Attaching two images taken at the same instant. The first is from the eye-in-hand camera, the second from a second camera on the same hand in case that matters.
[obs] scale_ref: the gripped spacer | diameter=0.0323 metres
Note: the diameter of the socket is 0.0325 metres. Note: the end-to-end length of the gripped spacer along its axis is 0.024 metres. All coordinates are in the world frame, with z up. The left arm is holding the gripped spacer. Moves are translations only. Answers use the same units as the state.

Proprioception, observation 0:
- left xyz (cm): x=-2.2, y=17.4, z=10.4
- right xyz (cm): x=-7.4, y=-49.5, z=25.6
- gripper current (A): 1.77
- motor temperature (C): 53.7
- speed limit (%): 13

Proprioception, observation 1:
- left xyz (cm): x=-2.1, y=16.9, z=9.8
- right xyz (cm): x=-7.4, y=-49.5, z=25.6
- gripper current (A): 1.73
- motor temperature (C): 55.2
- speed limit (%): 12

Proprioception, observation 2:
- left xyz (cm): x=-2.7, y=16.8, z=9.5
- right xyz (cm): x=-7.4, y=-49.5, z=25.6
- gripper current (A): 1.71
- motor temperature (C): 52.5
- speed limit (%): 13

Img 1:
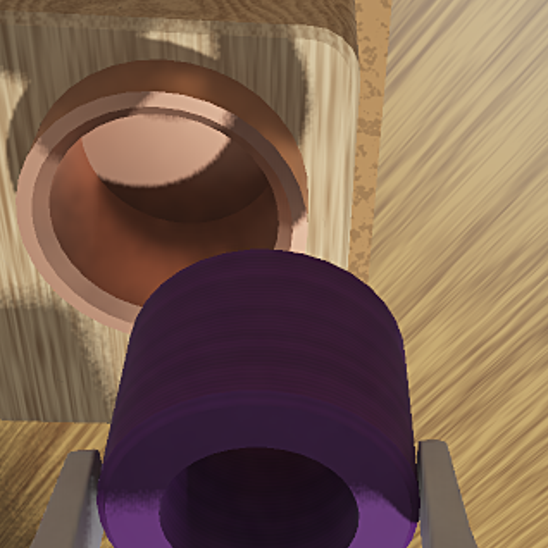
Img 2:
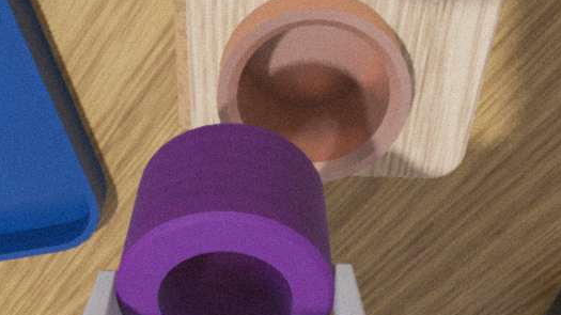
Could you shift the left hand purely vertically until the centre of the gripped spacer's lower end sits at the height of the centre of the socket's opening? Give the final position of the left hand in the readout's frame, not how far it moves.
x=-2.7, y=16.8, z=6.2
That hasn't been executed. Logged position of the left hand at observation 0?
x=-2.2, y=17.4, z=10.4
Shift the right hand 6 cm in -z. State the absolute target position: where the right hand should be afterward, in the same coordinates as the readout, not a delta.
x=-7.4, y=-49.5, z=19.6
